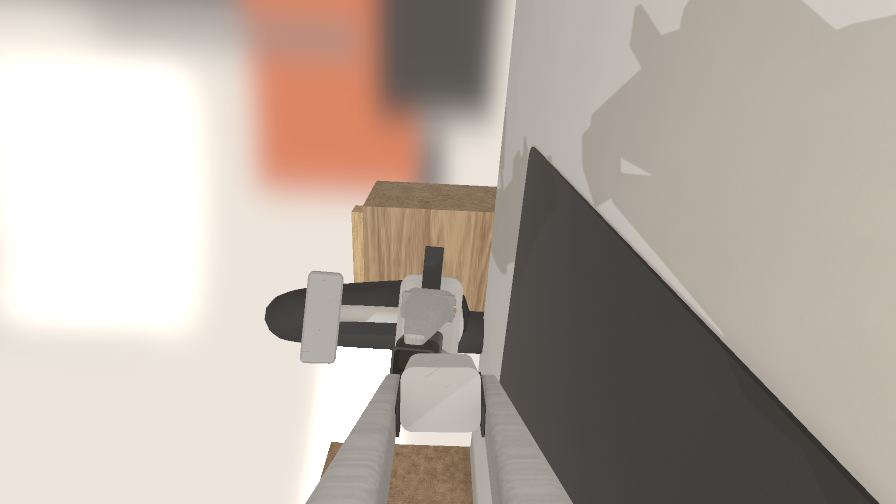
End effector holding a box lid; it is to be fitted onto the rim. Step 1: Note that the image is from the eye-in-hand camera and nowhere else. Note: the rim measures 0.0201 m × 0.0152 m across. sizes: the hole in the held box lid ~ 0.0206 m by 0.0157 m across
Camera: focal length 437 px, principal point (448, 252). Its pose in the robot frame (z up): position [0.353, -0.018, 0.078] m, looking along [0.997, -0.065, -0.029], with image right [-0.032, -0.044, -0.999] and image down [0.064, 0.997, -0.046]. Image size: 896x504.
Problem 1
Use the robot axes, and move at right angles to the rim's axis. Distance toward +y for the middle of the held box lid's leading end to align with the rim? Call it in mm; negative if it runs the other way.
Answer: 5.6
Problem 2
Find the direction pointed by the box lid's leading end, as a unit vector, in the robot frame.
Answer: [1.00, 0.03, -0.02]
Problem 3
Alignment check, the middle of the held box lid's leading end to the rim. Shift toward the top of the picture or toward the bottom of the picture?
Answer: Down
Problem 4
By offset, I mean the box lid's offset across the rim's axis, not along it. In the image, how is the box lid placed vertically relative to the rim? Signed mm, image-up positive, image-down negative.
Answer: +4.9 mm
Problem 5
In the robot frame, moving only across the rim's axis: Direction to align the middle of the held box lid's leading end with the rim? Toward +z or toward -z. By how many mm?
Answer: 15.2 mm +z
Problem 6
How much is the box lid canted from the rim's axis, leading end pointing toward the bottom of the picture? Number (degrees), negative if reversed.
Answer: 1.5
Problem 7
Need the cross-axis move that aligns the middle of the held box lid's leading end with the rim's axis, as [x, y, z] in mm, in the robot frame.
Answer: [0.9, 5.6, 15.2]
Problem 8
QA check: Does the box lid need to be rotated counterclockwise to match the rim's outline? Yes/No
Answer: No
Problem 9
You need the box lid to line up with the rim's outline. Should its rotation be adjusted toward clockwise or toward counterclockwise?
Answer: It should be adjusted toward clockwise.
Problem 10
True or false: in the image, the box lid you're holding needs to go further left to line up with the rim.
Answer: True
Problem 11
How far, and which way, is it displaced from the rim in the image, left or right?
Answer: 15.5 mm right
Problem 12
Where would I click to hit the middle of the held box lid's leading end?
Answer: (440, 379)
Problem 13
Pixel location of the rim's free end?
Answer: (412, 365)
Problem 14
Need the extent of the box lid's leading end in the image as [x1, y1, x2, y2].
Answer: [407, 353, 473, 406]
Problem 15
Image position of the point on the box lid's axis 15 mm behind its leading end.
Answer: (440, 389)
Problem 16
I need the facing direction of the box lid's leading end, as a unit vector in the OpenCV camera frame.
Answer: [-0.02, 0.09, 1.00]
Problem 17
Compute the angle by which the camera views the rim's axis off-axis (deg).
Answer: 12.2
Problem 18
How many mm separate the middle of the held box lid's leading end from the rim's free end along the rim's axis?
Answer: Hard to tell from nearly end-on: about 48 to 70 mm. A side view would help.
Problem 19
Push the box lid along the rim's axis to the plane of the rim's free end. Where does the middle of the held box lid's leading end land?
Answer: (445, 354)
